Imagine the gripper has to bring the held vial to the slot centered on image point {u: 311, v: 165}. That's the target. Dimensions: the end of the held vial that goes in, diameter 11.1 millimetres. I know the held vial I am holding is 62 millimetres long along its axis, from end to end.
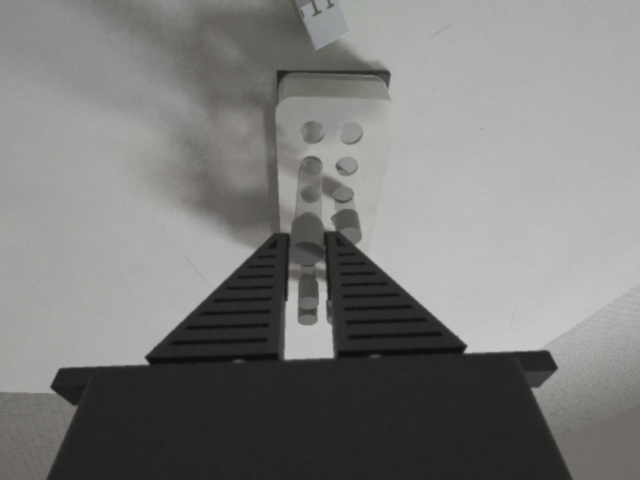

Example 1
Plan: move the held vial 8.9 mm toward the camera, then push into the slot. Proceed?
No. That move goes the wrong way. Swing the held vial's tail end 3 degrees right, pivoting on its tip. Move the held vial 8.9 mm away from the camera. Then guide it straight in.
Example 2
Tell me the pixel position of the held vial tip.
(310, 160)
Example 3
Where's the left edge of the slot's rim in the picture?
(299, 166)
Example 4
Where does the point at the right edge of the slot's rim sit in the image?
(322, 165)
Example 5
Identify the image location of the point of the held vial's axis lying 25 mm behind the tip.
(309, 192)
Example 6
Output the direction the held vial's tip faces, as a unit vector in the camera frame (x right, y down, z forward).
[0.01, -0.72, 0.69]
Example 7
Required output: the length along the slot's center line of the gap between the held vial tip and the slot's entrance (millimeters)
9.2
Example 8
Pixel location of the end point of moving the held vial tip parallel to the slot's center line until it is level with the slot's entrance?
(310, 151)
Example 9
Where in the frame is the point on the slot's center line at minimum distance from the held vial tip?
(311, 175)
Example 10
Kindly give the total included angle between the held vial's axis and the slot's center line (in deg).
3
